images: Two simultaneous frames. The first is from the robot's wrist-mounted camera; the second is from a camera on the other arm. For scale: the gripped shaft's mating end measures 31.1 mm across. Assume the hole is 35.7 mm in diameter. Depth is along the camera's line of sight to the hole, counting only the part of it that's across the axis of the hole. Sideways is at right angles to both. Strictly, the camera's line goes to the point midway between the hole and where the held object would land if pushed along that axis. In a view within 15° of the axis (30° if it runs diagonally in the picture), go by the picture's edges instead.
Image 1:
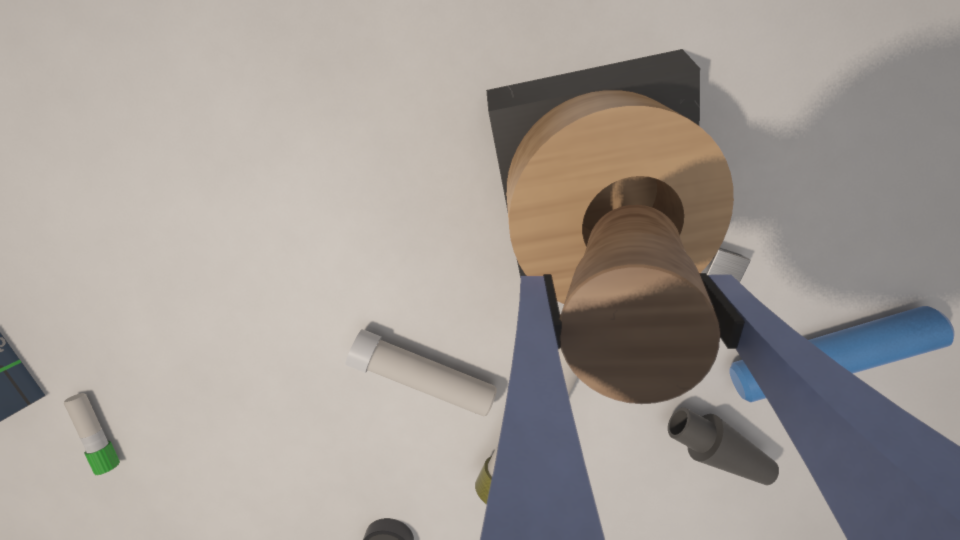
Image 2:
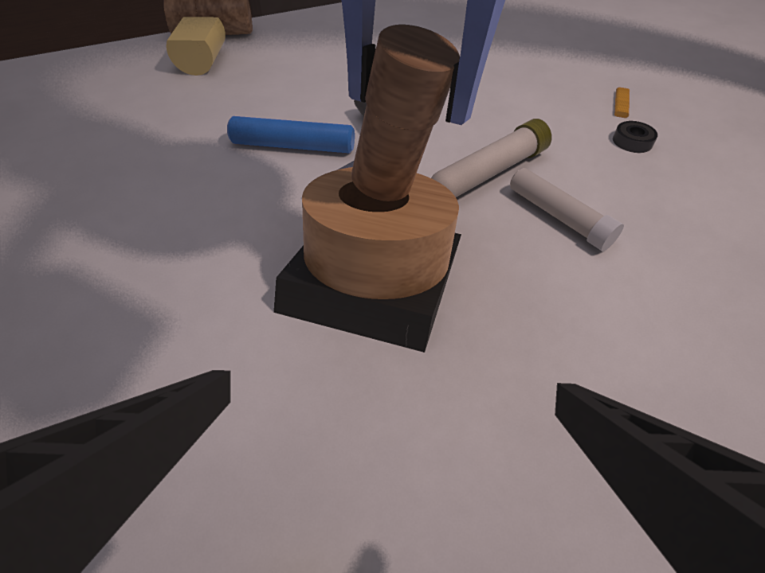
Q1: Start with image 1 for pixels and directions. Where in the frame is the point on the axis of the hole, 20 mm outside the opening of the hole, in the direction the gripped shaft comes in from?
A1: [648, 250]

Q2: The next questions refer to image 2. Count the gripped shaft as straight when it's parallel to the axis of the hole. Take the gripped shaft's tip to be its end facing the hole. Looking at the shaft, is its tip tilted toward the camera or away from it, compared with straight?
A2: away

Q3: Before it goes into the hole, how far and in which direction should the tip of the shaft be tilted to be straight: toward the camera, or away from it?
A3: 15° toward the camera

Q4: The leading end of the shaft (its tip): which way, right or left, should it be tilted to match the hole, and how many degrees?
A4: Right, 9°

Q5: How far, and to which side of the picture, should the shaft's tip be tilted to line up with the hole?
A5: 9° to the right

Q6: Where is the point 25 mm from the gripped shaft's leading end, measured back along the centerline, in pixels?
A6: [392, 141]

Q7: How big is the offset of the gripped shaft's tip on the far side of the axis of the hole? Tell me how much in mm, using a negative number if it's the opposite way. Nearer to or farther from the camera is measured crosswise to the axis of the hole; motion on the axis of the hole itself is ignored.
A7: +6

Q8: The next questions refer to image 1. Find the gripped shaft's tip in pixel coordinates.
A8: [633, 247]

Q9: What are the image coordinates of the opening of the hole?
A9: [632, 224]

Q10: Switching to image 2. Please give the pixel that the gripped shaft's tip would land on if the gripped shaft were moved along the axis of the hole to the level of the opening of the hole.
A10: [380, 189]

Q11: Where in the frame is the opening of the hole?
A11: [374, 194]

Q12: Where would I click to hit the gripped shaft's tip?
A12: [380, 182]

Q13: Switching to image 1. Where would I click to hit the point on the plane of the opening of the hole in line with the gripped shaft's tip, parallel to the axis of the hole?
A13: [630, 241]

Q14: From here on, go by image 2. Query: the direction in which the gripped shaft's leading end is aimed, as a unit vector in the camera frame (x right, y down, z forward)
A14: [-0.22, 0.58, 0.78]

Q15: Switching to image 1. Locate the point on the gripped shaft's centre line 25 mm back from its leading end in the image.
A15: [633, 270]

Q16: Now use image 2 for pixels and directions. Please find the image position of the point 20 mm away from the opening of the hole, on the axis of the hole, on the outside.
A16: [376, 156]

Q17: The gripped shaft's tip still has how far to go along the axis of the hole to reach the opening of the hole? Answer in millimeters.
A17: 4 mm
